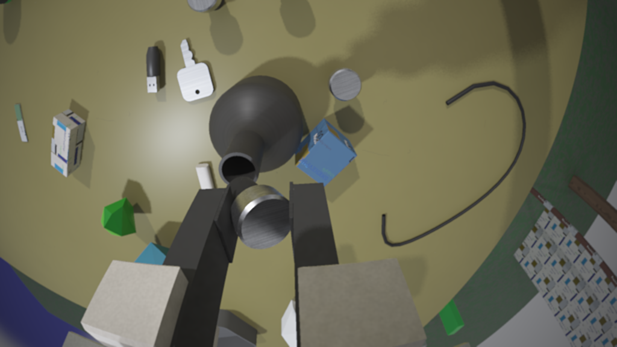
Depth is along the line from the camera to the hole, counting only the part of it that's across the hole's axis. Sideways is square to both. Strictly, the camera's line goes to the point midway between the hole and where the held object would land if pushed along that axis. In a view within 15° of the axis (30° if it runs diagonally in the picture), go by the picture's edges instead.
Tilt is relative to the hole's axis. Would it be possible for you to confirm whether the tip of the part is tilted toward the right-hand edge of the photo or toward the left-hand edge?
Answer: It is tilted toward the left-hand edge.
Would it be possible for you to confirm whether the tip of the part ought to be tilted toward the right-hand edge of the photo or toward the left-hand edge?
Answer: It ought to be tilted toward the right-hand edge.
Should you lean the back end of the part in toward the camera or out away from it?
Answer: away
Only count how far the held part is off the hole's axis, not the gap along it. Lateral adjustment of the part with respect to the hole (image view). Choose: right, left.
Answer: Left
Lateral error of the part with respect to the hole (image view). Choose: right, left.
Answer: Right
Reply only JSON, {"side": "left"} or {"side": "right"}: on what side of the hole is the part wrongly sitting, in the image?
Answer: {"side": "right"}
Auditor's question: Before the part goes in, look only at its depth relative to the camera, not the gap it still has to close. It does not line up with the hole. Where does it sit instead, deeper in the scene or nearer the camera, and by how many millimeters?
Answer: Deeper in the scene, 2.2 mm
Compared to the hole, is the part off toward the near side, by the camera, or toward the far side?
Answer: Toward the far side, 2.2 mm.
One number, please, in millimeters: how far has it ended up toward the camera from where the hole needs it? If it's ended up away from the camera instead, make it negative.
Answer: -2.2 mm
